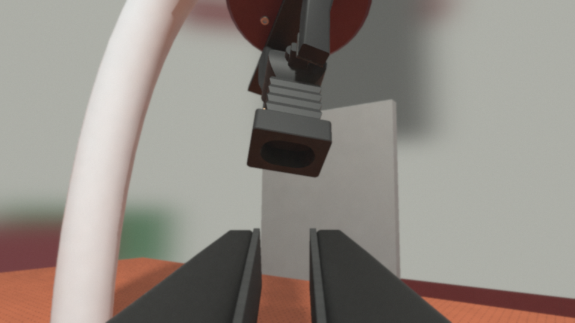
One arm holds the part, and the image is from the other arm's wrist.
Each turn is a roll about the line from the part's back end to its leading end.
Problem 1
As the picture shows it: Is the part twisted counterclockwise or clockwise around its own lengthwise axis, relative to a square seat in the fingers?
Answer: counterclockwise

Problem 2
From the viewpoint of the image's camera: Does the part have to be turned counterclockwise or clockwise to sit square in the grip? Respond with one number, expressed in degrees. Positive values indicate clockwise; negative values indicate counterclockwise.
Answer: 11

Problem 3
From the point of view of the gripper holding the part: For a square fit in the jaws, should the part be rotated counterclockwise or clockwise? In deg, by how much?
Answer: counterclockwise, 11°
